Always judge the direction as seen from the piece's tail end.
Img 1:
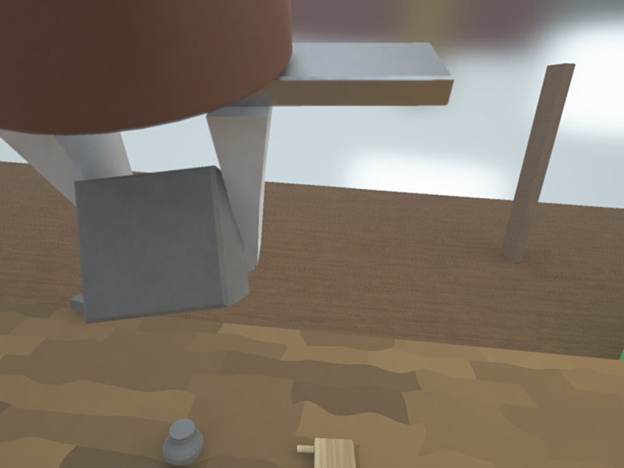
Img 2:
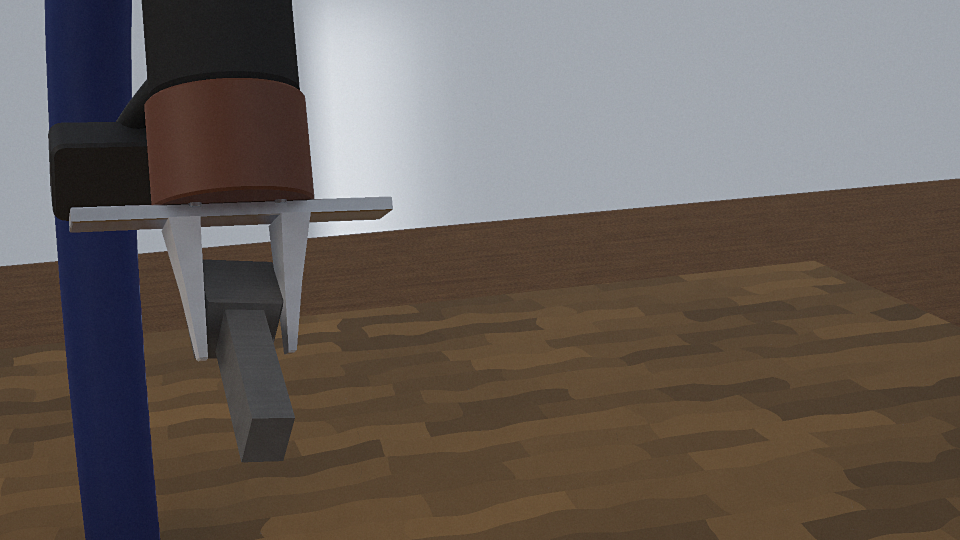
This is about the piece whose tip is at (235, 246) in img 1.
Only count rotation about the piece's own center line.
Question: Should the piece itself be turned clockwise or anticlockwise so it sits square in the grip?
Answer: clockwise

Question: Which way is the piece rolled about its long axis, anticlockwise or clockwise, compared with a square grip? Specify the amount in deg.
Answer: anticlockwise, 6°

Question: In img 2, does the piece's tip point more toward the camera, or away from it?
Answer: toward
